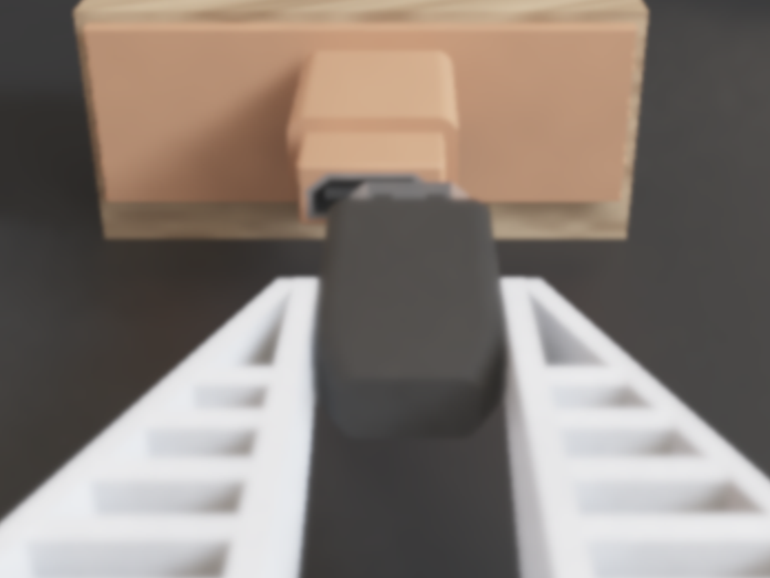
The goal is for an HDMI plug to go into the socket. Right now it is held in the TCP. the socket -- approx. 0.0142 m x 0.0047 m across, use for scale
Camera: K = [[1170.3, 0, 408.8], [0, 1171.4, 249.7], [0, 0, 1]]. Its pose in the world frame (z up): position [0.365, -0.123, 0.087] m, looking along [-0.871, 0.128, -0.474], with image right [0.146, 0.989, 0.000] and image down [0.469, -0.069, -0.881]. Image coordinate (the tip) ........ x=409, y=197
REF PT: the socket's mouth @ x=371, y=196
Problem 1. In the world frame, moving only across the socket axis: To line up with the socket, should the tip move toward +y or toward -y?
-y
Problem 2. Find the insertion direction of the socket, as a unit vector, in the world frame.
[-0.99, 0.15, 0.00]
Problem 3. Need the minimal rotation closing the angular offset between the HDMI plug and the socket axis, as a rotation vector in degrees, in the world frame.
[0, -1, 0]
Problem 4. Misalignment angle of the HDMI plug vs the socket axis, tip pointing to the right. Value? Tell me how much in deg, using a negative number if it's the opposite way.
0.0
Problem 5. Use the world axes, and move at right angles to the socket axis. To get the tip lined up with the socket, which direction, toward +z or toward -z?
-z
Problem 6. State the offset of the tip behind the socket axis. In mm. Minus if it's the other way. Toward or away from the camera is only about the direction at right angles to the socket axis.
-0.9
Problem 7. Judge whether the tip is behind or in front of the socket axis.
in front
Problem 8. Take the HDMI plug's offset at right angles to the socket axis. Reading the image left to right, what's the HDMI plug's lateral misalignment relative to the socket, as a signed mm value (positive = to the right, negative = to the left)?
+4.6 mm
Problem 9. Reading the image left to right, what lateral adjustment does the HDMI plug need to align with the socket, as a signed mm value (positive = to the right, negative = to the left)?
-4.6 mm
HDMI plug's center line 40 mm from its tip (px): x=409, y=398
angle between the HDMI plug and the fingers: 0.5°
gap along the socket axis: 2.0 mm
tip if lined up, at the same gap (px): x=370, y=203
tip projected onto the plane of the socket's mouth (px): x=409, y=190
